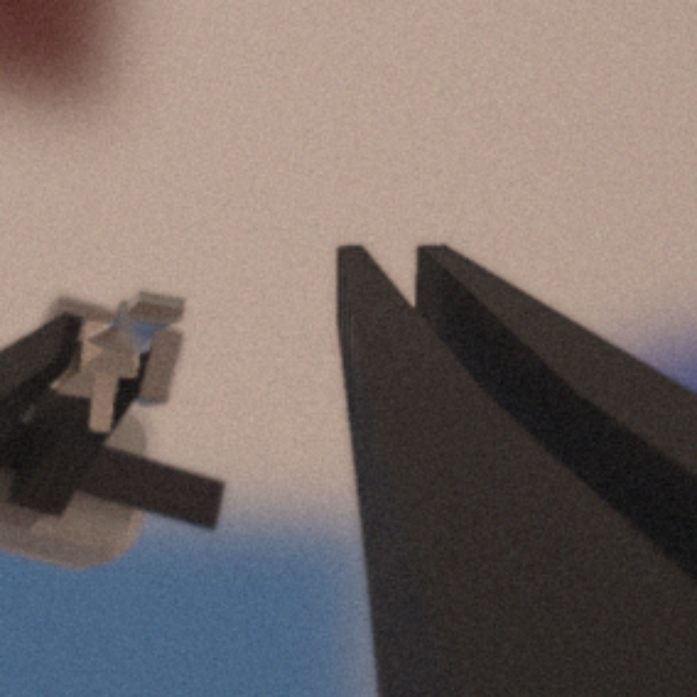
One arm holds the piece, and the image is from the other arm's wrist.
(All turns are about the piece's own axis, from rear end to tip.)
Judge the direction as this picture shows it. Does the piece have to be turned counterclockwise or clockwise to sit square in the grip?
clockwise
